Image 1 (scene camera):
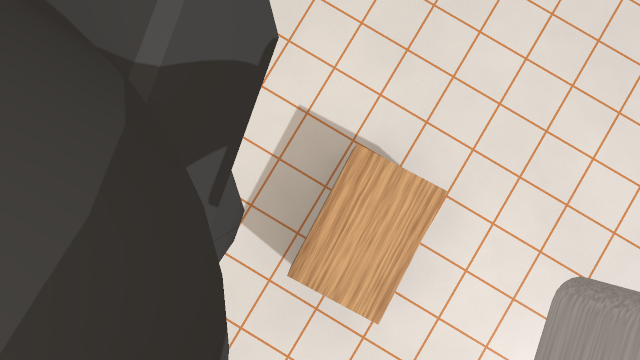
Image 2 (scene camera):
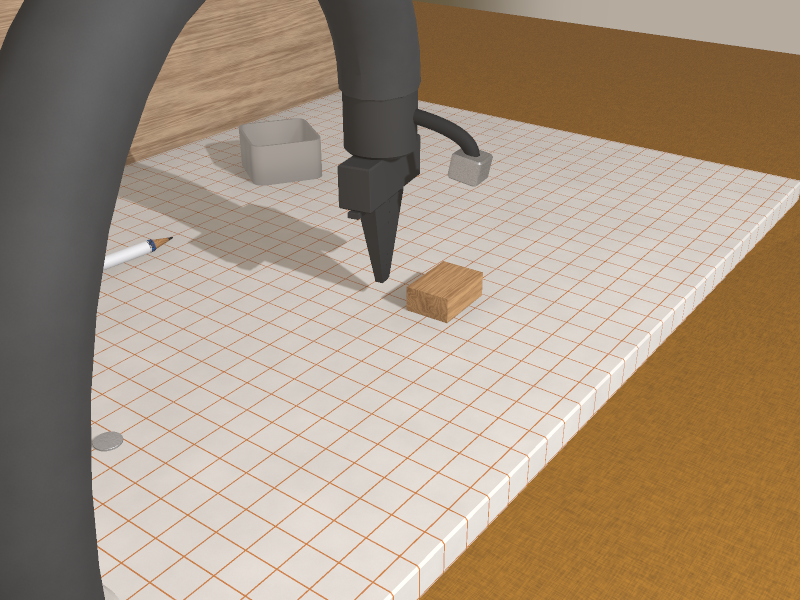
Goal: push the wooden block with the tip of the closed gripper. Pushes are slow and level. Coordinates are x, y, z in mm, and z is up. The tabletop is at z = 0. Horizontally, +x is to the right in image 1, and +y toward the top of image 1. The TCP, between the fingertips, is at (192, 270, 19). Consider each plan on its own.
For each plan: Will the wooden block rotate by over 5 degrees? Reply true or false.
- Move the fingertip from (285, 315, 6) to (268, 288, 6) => false
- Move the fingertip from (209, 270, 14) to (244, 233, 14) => true
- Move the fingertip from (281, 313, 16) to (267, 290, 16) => false
